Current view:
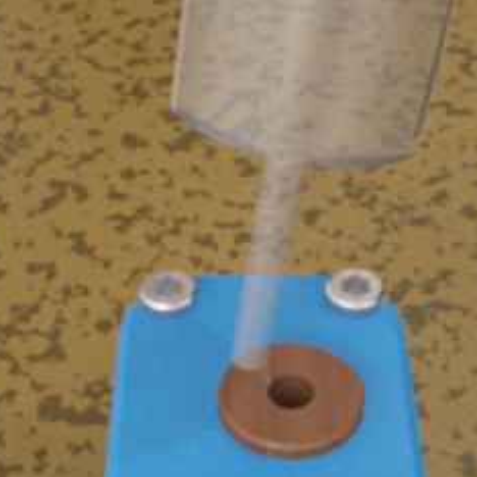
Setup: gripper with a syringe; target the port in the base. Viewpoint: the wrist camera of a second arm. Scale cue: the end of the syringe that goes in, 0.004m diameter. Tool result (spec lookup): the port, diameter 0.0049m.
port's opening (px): (291, 391)
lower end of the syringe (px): (247, 361)
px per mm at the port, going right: 9.8
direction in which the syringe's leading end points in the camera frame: [-0.14, 0.79, 0.60]
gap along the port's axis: 6 mm
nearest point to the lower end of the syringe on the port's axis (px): (293, 346)
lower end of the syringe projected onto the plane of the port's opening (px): (247, 406)
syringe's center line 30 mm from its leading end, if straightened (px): (250, 73)

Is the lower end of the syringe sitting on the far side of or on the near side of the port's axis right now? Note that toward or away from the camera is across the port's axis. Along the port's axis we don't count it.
near side

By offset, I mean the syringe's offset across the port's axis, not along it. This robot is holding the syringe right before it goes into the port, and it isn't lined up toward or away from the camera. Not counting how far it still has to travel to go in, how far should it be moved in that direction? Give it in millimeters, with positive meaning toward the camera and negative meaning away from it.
-2 mm

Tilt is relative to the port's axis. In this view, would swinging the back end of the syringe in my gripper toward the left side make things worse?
No

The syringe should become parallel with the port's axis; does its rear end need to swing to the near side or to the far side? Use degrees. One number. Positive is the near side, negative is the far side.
15

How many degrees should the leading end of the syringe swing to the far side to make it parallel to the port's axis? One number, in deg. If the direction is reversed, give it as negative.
15
